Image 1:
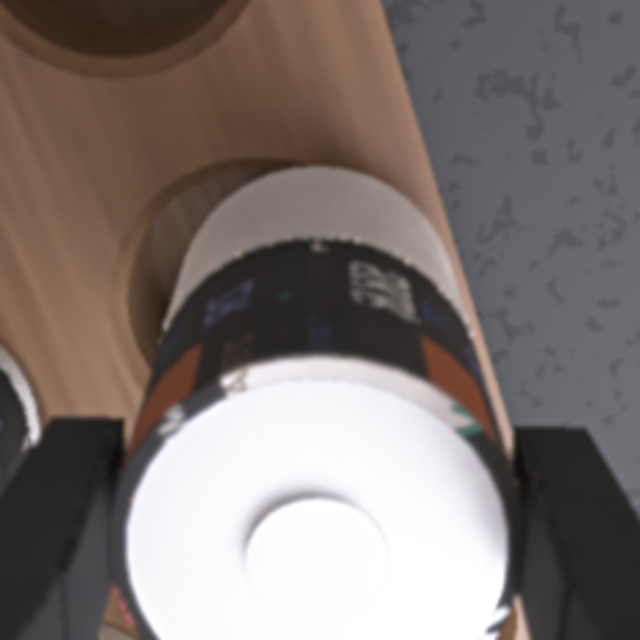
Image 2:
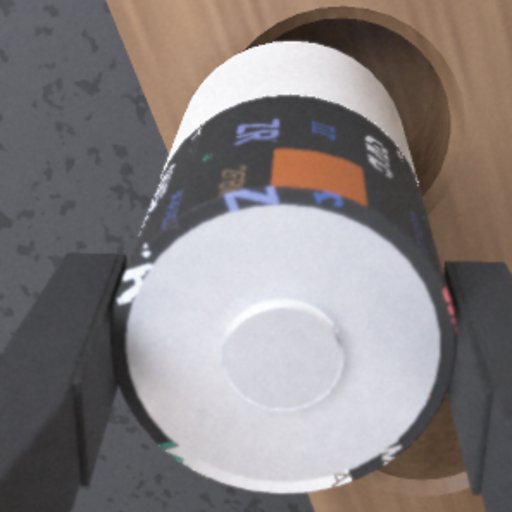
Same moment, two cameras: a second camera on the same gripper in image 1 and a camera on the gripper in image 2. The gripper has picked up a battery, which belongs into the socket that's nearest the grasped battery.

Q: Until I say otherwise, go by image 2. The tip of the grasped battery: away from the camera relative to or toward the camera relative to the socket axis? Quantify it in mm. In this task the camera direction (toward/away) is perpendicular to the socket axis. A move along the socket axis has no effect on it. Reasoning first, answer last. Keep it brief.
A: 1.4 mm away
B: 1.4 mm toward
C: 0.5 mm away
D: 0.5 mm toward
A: Image 2: tip at [291, 154], socket at [338, 136]
Image 1: tip at [316, 304], socket at [260, 310]
Let g be the gap along the axis, d the offset away from image 2's camera, and s the offset to the right in image 2
s ≈ -7.0 mm
In image 2 it looks 1.8 mm out along the axis: 0.29 g + 0.95 d + 0.07 s = 1.8
In image 1 it looks -1.7 mm out along the axis: 0.32 g - 0.92 d + 0.2 s = -1.7
Solving: g = 3.2 mm, d = 1.4 mm
So: A
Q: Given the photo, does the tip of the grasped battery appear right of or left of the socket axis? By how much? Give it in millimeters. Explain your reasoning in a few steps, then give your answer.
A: Tip at [291, 154], socket at [338, 136]
Gap along the axis ≈ 3.2 mm
Pushed straight in, it lands at [291, 148]
Its miss has a component of 47.6 px left
Scale that way ≈ 6.76 px/mm
Offset = 47.6 / 6.76 = 7.0 mm
So: left, 7.0 mm
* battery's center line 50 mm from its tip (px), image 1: [316, 492]
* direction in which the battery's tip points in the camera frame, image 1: [0.01, -0.46, 0.89]
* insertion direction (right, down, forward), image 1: [0.01, -0.45, 0.89]
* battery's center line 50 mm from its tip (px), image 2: [284, 302]
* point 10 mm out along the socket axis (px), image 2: [341, 157]
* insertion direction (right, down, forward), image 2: [0.02, -0.45, 0.89]
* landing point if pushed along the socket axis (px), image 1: [316, 295]
